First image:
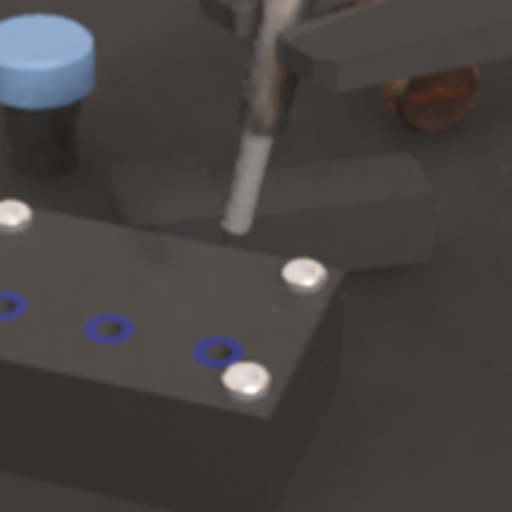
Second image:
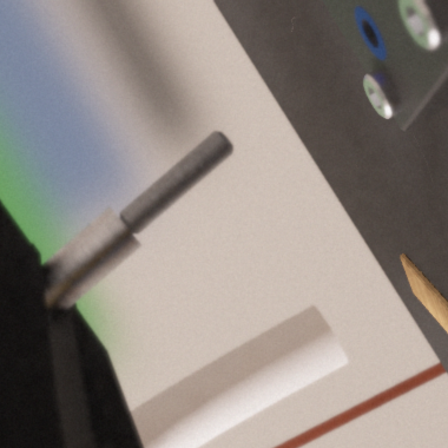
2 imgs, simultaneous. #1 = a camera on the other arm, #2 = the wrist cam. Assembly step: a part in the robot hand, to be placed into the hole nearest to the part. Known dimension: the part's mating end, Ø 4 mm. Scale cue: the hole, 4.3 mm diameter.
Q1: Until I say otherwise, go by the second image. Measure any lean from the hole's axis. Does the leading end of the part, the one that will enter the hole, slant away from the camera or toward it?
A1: away
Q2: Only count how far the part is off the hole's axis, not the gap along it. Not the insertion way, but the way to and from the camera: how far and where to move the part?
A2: 0.8 mm farther from the camera
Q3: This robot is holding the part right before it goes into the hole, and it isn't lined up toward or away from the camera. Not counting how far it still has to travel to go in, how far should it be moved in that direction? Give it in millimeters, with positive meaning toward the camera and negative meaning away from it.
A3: -0.8 mm
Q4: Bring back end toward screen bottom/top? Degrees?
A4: Toward screen top, 10°
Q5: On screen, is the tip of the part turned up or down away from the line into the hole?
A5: up
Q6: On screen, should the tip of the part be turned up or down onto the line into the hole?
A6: down
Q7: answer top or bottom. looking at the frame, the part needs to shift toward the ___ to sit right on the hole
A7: top
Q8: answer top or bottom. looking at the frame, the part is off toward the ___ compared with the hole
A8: bottom
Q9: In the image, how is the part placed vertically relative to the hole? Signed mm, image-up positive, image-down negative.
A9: -2.3 mm
